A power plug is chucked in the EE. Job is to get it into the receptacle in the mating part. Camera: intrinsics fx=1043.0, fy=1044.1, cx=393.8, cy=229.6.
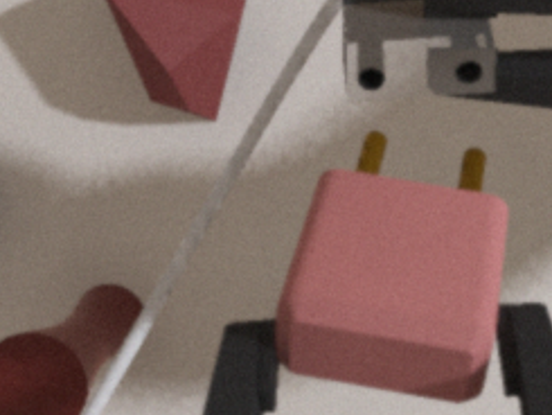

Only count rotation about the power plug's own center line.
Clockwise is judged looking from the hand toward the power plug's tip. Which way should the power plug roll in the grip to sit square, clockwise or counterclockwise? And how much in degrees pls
Counterclockwise, 9°
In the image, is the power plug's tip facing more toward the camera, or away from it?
Away
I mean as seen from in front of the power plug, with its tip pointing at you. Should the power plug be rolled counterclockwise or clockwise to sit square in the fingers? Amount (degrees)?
Clockwise, 9°
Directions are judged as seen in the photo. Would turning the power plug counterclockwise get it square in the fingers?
Yes
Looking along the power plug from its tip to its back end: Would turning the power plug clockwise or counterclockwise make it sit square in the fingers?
Clockwise
